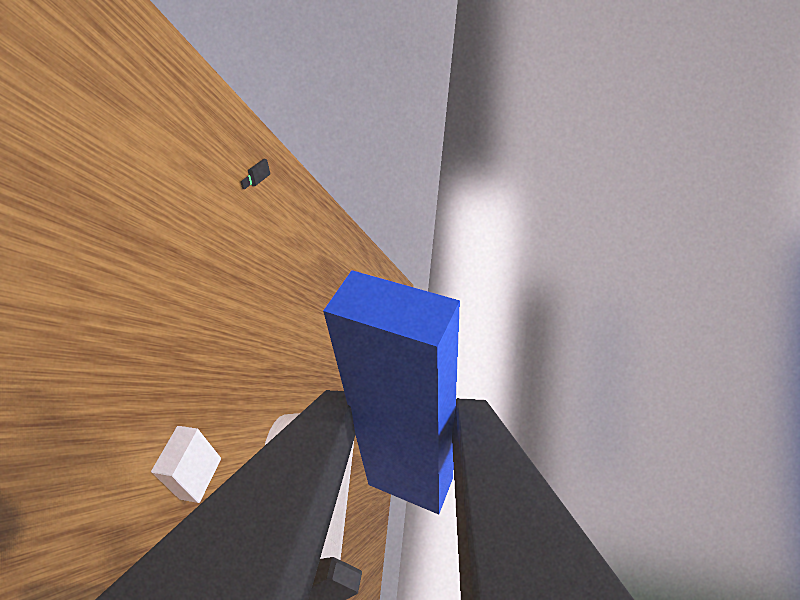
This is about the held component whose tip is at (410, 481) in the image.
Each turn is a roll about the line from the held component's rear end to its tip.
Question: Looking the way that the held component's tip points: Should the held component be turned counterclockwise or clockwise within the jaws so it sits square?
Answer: counterclockwise
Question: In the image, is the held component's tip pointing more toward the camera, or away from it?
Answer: away
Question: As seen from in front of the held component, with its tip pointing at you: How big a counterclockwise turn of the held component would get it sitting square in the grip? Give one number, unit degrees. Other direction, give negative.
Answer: -20
